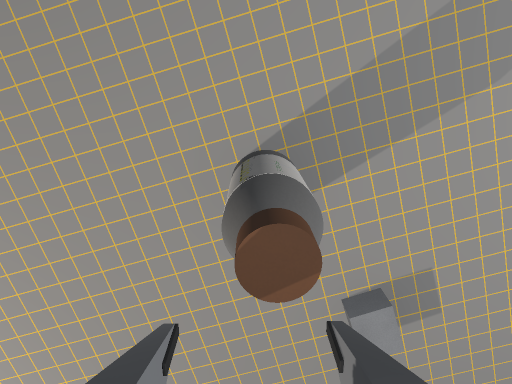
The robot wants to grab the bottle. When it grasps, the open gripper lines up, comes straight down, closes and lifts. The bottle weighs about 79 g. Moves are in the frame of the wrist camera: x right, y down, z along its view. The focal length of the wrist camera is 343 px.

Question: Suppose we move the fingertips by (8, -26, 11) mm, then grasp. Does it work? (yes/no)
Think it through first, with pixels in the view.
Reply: Open fingertips: (206, 247) and (340, 245)
Their height above the table: 81 mm
Way in: clear.
The fingers overlap it by 19 mm from their tips.
Width at the pads: 28 mm
Once gripped, the pads press on it about 25° from head-on.
Weight: about 79 g
Center of mass: (269, 208), 2 mm horizontally from the middle of where it's gripped
The pads can hold that.
Answer: yes
